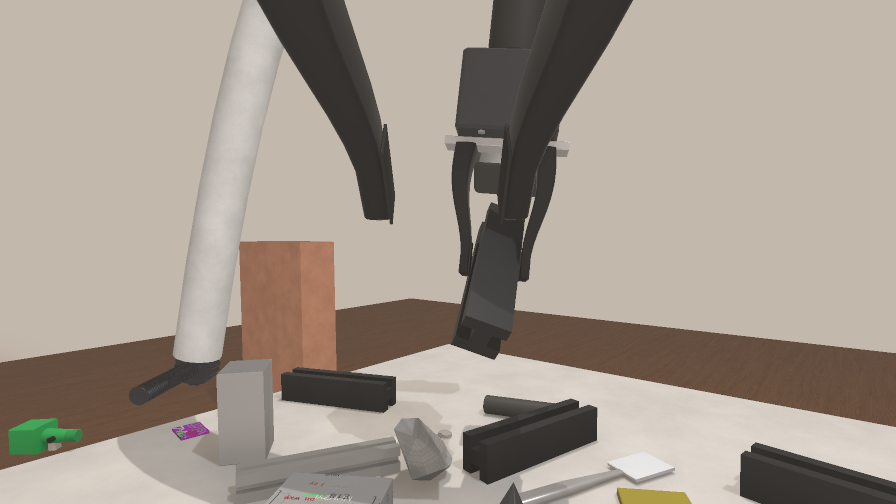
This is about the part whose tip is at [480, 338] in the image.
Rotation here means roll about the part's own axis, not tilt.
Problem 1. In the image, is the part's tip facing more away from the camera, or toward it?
Toward

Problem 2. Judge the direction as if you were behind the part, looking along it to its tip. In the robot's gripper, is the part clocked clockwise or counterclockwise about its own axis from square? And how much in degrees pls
19° counterclockwise

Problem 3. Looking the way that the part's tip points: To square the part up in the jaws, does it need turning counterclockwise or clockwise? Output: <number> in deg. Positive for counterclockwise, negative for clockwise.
-19
